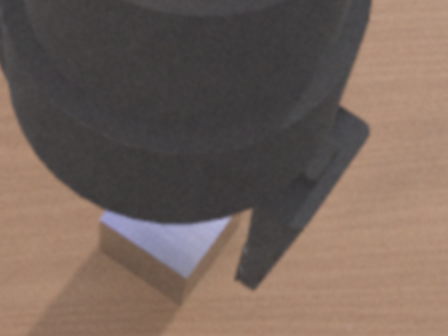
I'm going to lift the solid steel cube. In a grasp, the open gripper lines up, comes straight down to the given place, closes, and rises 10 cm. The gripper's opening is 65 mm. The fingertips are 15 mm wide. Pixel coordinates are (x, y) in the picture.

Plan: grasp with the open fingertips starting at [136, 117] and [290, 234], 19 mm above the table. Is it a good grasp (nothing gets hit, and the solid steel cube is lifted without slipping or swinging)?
Yes
